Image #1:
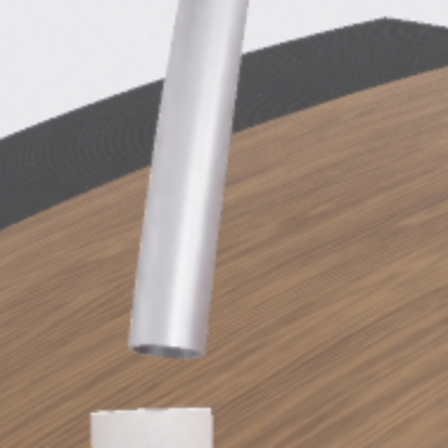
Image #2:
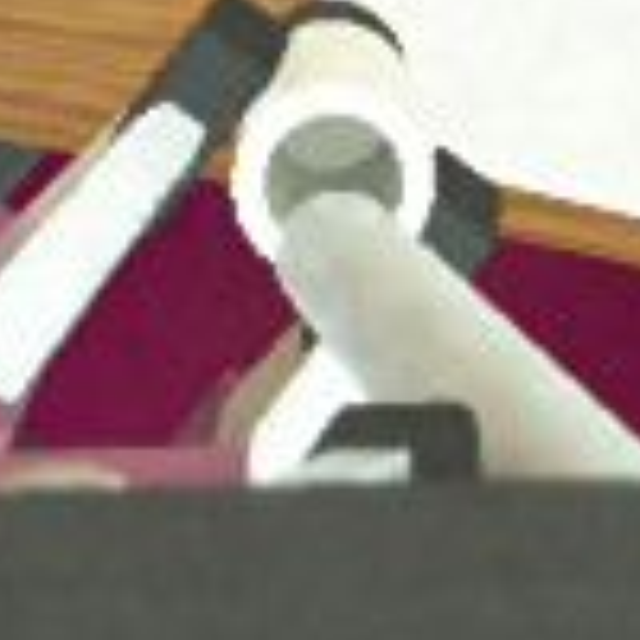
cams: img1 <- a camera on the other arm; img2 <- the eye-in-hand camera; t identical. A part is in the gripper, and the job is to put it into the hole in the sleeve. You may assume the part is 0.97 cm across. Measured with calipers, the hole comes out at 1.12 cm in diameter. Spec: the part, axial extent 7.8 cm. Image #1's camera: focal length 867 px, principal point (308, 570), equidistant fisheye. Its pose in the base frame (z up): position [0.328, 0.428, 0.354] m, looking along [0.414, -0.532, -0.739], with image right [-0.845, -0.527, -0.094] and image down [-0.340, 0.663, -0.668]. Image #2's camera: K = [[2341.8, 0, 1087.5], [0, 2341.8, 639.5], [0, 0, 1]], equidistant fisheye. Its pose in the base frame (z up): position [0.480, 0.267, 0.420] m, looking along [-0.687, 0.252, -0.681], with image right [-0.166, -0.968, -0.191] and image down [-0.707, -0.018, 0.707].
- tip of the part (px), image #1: (166, 352)
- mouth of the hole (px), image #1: (151, 410)
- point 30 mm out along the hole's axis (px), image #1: (148, 182)
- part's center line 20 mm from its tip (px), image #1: (184, 202)
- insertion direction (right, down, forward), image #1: [0.01, 0.98, 0.21]
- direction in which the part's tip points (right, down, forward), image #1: [-0.09, 0.99, 0.07]
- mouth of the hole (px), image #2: (333, 183)
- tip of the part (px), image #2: (338, 253)
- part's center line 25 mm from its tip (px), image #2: (408, 331)
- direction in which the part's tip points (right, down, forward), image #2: [-0.47, -0.35, 0.81]
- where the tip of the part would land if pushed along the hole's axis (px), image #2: (336, 230)
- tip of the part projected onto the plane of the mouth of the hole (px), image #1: (167, 410)
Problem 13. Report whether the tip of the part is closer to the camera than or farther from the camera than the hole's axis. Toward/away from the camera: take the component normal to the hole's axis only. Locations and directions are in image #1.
closer
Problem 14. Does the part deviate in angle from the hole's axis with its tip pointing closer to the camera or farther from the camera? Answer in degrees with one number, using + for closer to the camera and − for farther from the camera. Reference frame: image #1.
7
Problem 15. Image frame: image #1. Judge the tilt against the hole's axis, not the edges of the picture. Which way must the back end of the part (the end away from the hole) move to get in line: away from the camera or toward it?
Toward it
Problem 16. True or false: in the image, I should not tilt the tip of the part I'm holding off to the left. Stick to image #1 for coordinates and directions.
True
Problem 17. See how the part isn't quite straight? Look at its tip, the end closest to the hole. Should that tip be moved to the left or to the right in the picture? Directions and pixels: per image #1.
Right
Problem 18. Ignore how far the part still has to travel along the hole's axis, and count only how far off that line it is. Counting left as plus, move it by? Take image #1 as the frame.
2.1 mm
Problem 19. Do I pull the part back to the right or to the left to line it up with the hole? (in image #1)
left
